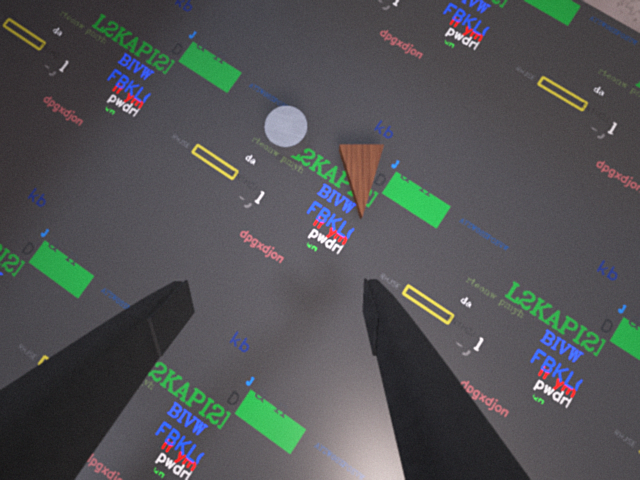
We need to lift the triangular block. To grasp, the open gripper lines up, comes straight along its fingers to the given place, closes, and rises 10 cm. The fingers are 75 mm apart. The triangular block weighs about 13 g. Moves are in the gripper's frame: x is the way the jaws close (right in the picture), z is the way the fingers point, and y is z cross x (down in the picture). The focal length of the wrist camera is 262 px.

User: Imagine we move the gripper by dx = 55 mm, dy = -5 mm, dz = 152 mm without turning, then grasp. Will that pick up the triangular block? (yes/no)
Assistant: yes

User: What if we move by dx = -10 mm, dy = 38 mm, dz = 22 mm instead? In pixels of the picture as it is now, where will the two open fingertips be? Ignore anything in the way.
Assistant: (205, 332) and (336, 331)

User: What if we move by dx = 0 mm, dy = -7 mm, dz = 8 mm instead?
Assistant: (197, 272) and (361, 271)

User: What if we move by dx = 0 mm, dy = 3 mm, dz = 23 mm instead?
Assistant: (213, 276) and (356, 275)

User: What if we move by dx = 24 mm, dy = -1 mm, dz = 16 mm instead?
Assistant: (254, 275) and (407, 274)

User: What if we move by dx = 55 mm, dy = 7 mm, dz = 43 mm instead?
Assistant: (319, 265) and (445, 264)

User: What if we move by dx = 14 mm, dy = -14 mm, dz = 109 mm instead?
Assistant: (268, 206) and (361, 205)

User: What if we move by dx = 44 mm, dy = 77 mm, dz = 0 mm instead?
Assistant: (299, 419) and (439, 419)
